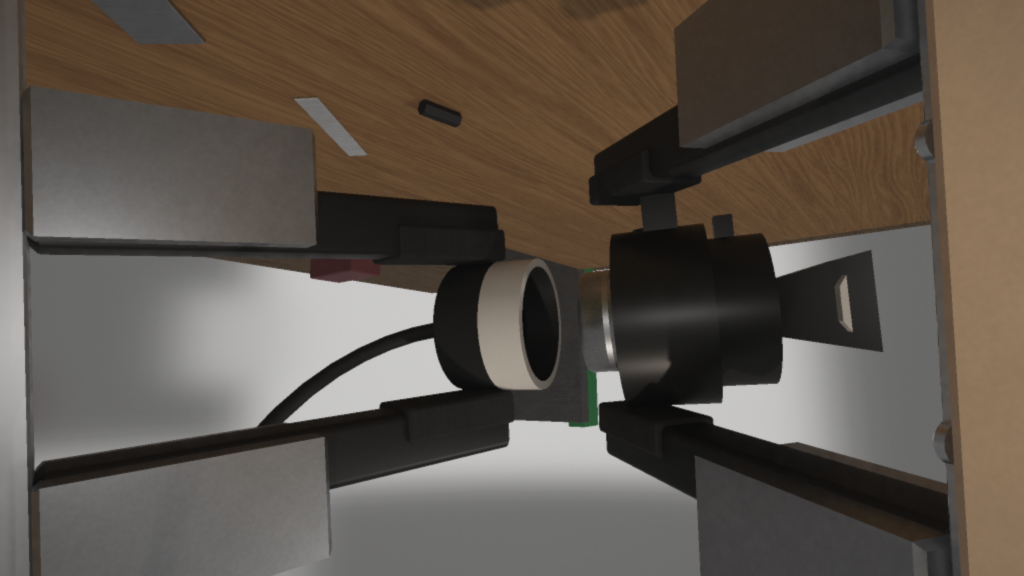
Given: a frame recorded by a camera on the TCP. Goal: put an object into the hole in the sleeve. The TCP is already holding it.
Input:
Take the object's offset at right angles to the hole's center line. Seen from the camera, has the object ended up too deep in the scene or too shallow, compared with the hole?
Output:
Too deep

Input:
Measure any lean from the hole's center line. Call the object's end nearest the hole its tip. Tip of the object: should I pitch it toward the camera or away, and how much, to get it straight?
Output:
Away, 5°

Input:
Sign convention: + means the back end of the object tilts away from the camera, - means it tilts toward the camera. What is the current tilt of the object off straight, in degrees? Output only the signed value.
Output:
+5

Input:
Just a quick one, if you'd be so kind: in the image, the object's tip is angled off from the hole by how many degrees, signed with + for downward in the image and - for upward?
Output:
+2°
